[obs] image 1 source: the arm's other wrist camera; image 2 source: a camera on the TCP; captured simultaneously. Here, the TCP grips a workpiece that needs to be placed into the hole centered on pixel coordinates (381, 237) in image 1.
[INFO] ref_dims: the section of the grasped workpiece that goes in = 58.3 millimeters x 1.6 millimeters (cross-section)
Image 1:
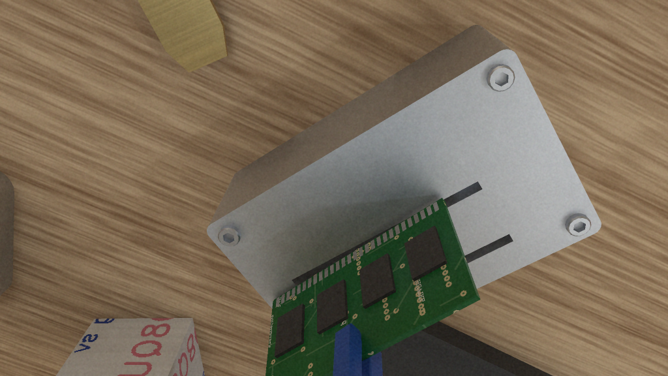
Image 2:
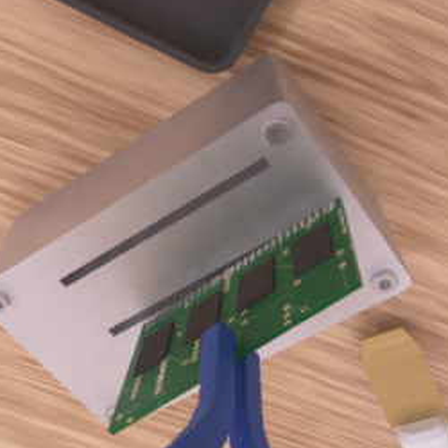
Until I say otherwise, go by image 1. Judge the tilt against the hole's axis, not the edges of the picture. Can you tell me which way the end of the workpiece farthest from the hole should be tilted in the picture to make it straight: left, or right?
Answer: Left
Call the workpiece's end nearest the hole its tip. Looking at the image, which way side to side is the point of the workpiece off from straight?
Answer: Left
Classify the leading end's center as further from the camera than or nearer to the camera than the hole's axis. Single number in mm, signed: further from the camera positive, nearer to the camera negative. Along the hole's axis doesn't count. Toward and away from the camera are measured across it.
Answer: +4.6
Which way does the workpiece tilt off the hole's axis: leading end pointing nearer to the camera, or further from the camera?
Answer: nearer
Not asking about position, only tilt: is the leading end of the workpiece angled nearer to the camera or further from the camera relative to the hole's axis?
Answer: nearer
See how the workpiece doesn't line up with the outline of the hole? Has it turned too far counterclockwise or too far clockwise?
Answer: counterclockwise
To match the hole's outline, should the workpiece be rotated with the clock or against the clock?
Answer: with
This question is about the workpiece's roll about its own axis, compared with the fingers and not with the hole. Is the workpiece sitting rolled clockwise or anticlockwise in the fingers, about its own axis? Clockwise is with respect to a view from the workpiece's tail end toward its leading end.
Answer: clockwise
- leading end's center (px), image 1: x=353, y=253
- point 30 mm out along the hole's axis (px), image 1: x=387, y=307
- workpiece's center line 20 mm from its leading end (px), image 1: x=358, y=306
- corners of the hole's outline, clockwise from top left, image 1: x=291, y=280, x=477, y=181, x=482, y=189, x=296, y=286
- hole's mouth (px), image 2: x=205, y=281
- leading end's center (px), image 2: x=237, y=266
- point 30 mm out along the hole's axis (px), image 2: x=200, y=374
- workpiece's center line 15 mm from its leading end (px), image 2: x=233, y=301
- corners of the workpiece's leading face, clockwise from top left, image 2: x=145, y=322, x=335, y=198, x=339, y=203, x=150, y=326
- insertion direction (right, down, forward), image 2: [0.04, -0.44, 0.90]
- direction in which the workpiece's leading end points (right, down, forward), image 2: [0.11, -0.34, 0.93]
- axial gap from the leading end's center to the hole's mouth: 0.9 mm
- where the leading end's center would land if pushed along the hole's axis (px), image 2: x=237, y=263
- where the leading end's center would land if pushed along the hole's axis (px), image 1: x=353, y=251
